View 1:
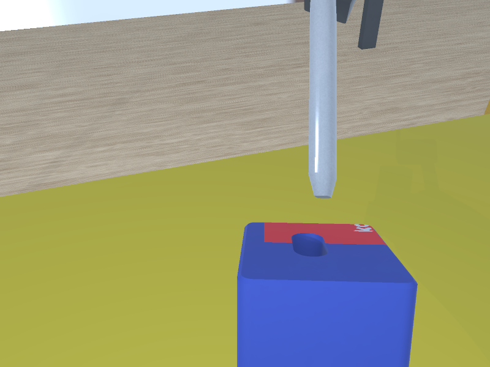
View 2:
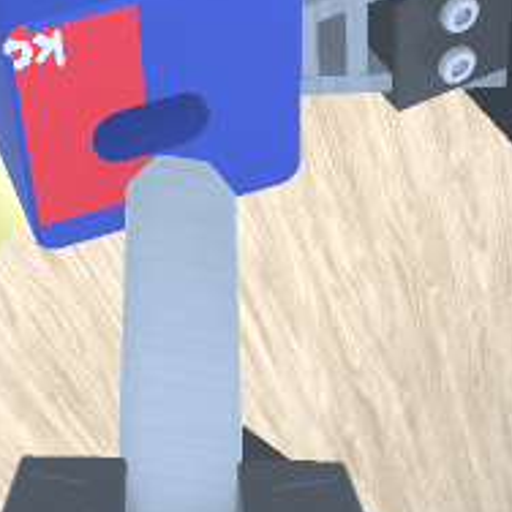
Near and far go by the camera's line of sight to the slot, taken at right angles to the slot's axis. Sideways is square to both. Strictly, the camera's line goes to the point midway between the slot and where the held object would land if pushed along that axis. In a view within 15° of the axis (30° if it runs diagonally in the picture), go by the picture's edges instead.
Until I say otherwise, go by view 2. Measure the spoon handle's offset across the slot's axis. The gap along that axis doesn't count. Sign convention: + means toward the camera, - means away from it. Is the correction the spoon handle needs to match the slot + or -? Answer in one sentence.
The correction is -.

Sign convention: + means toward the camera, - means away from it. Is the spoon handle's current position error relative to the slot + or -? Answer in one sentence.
The error is +.

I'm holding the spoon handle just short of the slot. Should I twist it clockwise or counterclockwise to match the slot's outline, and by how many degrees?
Counterclockwise, 16 degrees.

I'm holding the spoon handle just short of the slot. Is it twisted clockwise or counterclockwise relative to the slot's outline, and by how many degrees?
Clockwise, 16 degrees.

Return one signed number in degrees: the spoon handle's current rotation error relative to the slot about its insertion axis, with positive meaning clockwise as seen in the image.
16

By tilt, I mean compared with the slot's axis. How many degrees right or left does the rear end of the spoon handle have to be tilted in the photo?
18° right.

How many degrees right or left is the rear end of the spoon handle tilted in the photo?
18° left.
